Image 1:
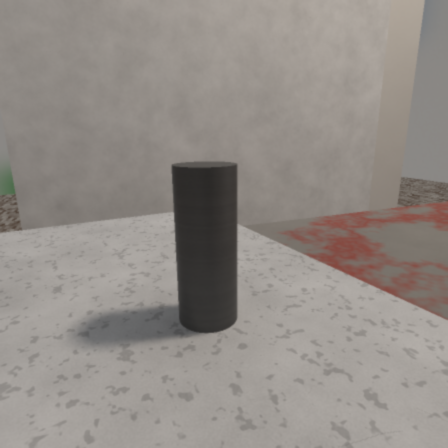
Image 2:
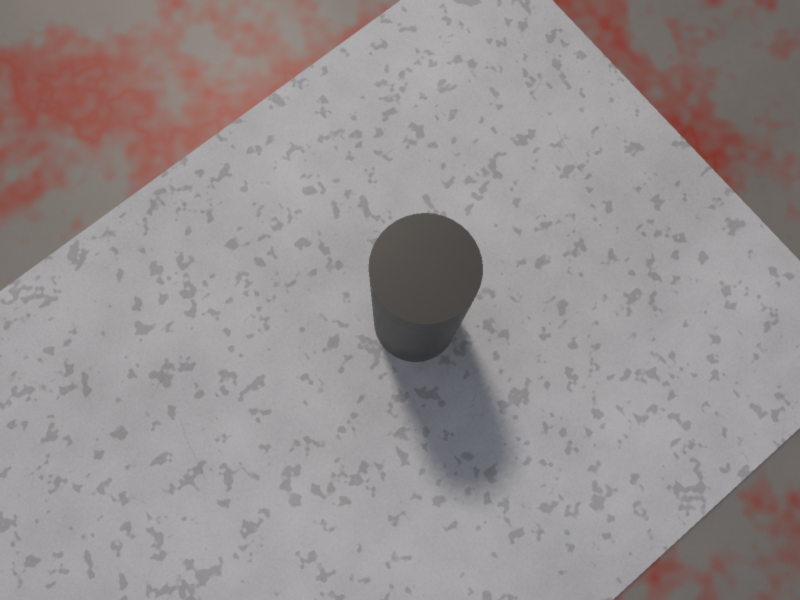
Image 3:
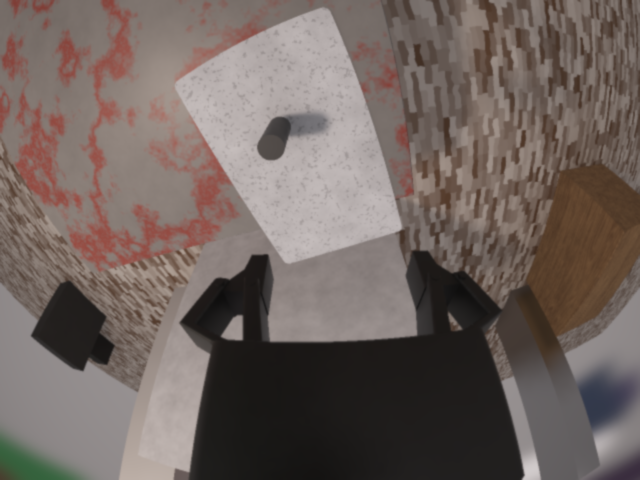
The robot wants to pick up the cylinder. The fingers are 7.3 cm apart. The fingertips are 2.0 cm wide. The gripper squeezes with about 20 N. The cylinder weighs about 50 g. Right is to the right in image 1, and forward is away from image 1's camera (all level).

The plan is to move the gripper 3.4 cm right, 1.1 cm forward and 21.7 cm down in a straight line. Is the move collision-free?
No
